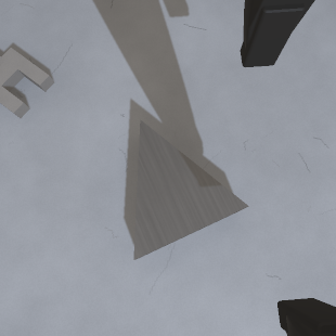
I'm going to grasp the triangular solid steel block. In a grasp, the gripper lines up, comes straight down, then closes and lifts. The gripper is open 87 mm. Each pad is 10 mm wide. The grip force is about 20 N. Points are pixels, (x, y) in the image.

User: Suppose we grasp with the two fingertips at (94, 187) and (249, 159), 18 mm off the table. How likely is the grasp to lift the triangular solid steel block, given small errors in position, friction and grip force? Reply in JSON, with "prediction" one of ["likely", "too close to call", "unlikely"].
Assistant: {"prediction": "too close to call"}
